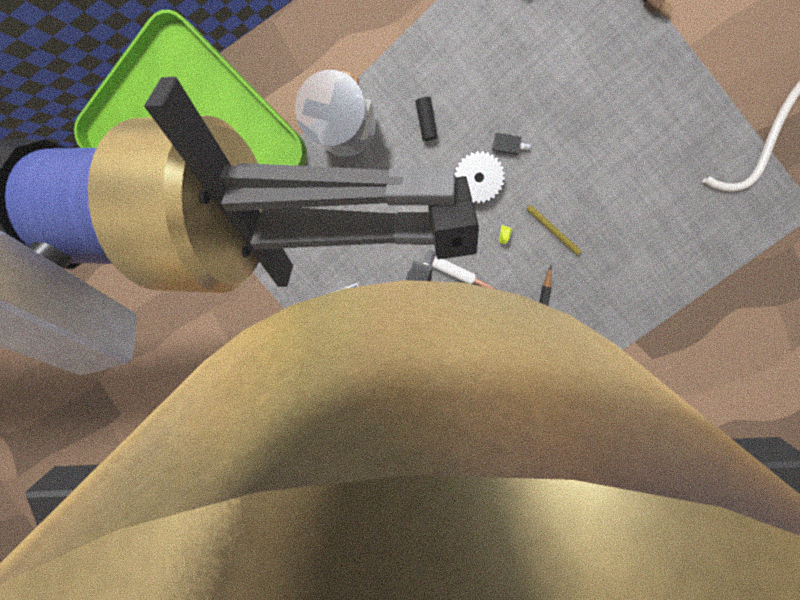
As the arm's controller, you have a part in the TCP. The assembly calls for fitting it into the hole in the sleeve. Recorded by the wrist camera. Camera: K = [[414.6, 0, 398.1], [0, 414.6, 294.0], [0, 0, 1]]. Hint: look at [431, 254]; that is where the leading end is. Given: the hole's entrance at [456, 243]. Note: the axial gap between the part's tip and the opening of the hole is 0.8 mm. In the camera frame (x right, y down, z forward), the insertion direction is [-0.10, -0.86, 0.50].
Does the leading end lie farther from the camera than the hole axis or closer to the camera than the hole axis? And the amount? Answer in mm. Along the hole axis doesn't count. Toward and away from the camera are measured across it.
farther, 2.5 mm
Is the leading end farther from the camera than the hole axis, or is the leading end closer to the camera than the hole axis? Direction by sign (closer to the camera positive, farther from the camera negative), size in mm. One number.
-2.5
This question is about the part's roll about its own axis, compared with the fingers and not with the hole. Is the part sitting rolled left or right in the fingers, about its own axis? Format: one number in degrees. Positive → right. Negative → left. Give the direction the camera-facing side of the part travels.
0.2
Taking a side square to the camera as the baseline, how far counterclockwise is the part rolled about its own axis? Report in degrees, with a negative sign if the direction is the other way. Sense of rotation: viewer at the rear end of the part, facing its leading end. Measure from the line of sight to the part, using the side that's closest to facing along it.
10.6
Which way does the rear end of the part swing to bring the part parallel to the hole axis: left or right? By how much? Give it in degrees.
right, 26.9 degrees
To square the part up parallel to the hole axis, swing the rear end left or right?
right
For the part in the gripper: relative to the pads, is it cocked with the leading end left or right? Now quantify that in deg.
right, 23.4 degrees
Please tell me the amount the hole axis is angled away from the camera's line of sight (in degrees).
54.5 degrees
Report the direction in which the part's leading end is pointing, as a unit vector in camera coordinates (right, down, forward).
[0.37, -0.82, 0.43]
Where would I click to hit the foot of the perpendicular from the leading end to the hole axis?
[457, 245]
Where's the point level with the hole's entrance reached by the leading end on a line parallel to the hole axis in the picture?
[431, 252]
